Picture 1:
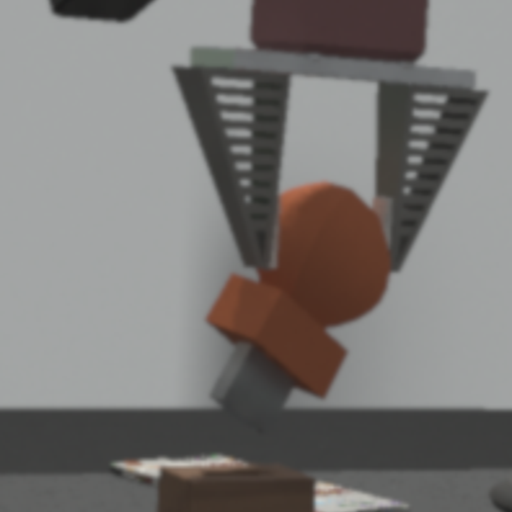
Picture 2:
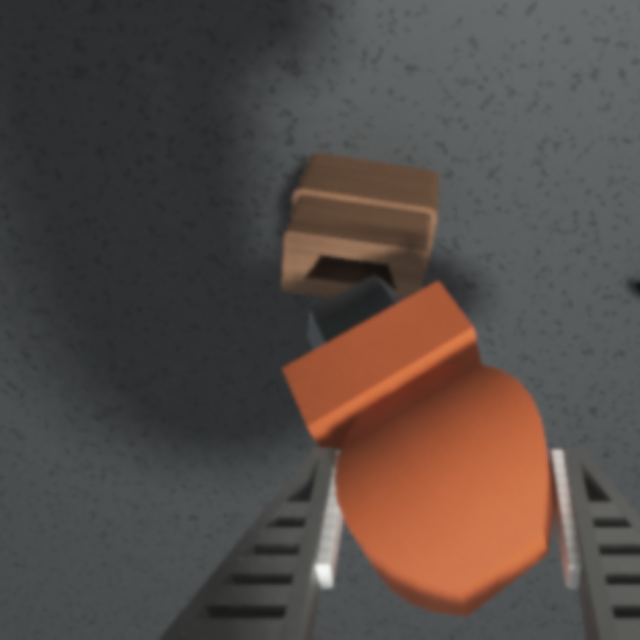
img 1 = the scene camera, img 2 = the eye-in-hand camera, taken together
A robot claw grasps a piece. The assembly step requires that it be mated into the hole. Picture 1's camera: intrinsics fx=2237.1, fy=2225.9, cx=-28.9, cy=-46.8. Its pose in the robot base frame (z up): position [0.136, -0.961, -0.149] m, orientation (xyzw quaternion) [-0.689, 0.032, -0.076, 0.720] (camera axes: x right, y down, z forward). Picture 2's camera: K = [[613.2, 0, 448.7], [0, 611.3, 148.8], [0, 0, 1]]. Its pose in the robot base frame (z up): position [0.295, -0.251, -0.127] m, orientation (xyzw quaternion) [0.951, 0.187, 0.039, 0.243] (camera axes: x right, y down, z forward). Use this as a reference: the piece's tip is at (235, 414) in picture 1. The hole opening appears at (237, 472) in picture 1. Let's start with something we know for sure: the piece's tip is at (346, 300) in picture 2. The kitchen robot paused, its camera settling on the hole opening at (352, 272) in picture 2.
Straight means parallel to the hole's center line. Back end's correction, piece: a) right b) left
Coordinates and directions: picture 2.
b
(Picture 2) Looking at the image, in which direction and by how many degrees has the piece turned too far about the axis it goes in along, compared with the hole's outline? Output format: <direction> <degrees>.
counterclockwise 21
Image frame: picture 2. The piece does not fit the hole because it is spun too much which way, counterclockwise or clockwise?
counterclockwise
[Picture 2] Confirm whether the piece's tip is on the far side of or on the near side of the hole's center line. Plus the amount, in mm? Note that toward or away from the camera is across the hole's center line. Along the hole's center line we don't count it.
near side, 4 mm
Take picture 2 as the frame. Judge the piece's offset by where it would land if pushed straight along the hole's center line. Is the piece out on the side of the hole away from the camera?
No
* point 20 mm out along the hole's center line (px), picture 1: (241, 398)
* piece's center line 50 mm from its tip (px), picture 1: (319, 259)
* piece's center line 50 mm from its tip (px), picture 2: (445, 470)
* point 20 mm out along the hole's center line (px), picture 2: (340, 326)
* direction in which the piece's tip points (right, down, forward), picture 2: [-0.49, -0.45, 0.74]
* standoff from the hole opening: 15 mm
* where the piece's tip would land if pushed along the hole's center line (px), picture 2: (355, 261)
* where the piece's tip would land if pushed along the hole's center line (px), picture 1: (232, 469)
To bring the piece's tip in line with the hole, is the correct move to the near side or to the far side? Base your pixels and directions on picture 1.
near side
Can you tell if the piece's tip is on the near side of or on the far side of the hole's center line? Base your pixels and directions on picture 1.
far side
